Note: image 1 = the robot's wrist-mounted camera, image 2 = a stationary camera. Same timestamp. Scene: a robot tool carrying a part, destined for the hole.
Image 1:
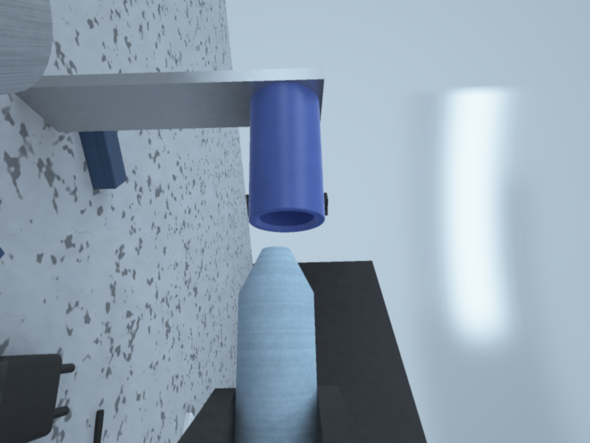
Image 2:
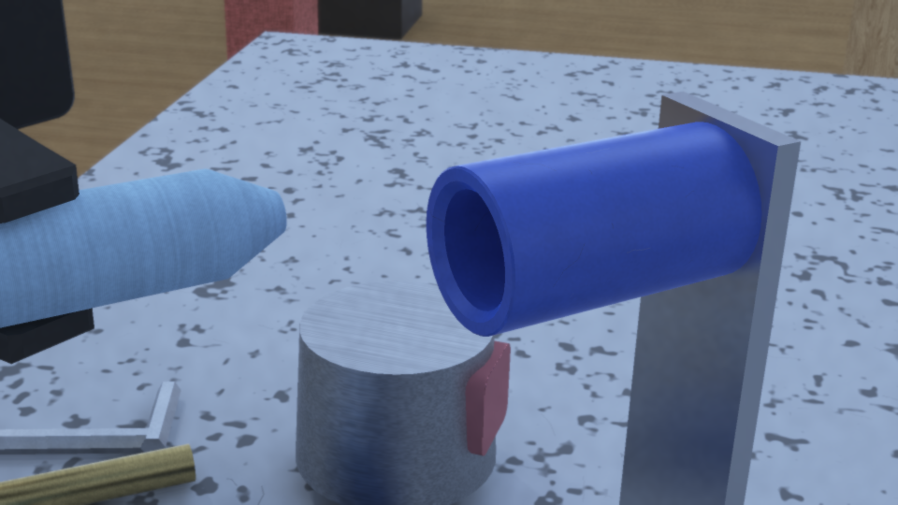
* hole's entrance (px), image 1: (286, 221)
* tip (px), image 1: (276, 249)
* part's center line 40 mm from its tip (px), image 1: (276, 394)
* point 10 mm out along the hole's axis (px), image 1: (287, 245)
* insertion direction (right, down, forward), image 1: [-0.02, -0.95, 0.31]
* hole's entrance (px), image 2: (466, 252)
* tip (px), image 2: (278, 212)
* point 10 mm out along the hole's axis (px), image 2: (418, 262)
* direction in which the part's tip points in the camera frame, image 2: [0.87, -0.19, 0.46]
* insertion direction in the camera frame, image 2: [0.87, -0.19, 0.46]
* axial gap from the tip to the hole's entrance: 2.14 cm
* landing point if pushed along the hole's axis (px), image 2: (374, 194)
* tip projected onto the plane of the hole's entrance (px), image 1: (275, 185)

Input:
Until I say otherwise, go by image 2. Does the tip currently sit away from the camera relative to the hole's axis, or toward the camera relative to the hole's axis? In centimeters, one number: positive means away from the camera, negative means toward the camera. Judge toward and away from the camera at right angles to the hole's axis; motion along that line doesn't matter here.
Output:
+3.47

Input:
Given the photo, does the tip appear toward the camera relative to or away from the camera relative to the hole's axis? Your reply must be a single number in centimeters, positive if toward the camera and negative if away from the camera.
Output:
-3.47

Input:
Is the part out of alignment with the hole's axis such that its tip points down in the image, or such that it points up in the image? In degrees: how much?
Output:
0°
